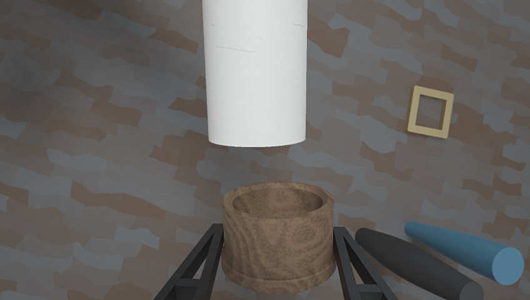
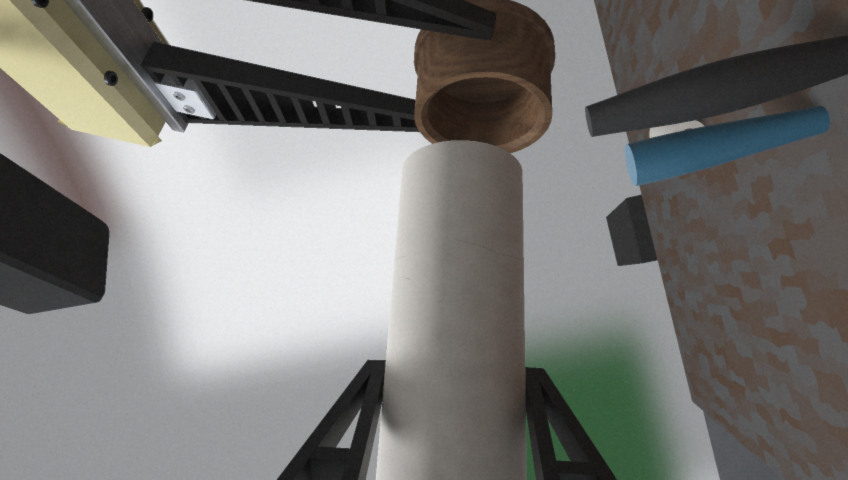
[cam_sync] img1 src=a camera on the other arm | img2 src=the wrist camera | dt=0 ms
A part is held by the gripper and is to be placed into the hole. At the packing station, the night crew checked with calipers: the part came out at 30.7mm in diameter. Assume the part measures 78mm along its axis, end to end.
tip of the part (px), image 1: (257, 138)
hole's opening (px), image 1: (277, 197)
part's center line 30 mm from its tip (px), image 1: (255, 39)
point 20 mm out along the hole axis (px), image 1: (276, 140)
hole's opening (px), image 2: (482, 119)
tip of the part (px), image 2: (461, 174)
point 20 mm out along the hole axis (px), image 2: (481, 181)
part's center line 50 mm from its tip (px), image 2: (454, 372)
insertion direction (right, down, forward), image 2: [0.06, -0.92, 0.39]
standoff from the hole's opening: 22 mm
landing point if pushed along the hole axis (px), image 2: (464, 105)
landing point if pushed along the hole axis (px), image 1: (259, 202)

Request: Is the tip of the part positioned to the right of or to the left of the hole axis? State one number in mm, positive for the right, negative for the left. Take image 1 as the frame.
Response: -6

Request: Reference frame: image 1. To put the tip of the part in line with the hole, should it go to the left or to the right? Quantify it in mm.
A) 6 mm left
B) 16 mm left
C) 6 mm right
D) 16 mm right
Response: C

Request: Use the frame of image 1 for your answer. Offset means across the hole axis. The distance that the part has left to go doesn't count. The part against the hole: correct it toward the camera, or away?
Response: away

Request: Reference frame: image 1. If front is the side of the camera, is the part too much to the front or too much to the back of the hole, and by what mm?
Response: Too much to the front, 5 mm.
